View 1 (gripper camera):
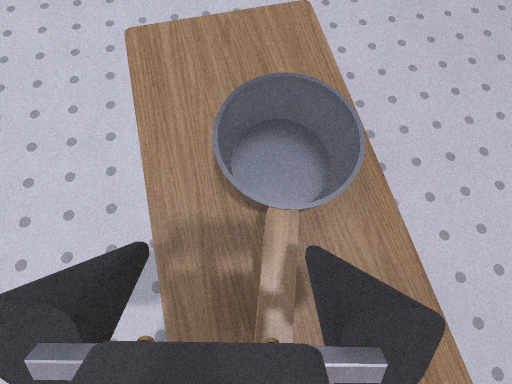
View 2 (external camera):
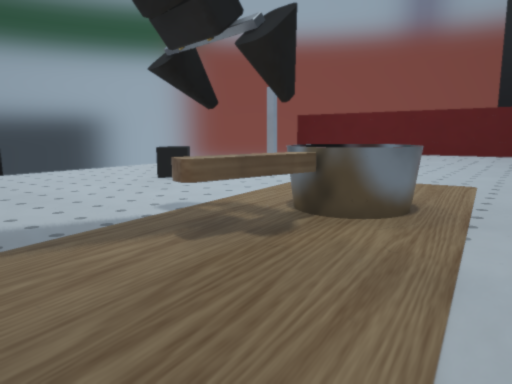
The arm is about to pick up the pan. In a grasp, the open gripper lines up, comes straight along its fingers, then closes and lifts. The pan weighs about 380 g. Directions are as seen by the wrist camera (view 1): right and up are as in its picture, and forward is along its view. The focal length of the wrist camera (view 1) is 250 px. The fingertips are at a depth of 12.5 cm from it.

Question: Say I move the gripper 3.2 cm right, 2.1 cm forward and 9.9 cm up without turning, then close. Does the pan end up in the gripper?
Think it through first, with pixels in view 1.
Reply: Open fingertips: (219, 70) and (352, 75)
Their height above the table: 9.6 cm
Way in: clear.
Between the pads: nothing. They close 5.2 cm short of it.
Answer: No.

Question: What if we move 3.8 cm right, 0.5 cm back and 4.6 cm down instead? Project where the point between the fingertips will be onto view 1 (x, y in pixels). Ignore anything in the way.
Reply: (305, 349)

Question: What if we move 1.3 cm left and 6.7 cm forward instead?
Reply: (220, 230)

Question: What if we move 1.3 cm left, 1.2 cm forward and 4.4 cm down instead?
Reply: (206, 325)

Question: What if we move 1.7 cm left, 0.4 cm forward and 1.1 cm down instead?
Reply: (195, 270)

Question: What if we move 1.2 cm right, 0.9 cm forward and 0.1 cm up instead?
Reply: (252, 245)

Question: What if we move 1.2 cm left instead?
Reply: (203, 251)

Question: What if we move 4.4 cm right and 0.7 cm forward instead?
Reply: (313, 248)
